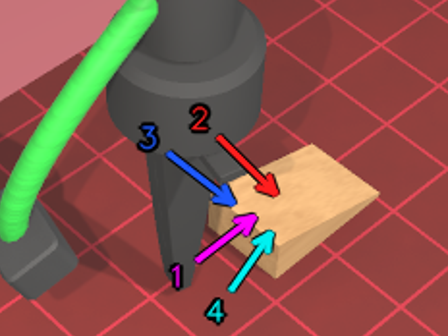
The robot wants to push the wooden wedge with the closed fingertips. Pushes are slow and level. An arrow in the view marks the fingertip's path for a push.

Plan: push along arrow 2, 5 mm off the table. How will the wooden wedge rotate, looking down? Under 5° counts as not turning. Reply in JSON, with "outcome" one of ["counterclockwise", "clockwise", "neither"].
{"outcome": "clockwise"}
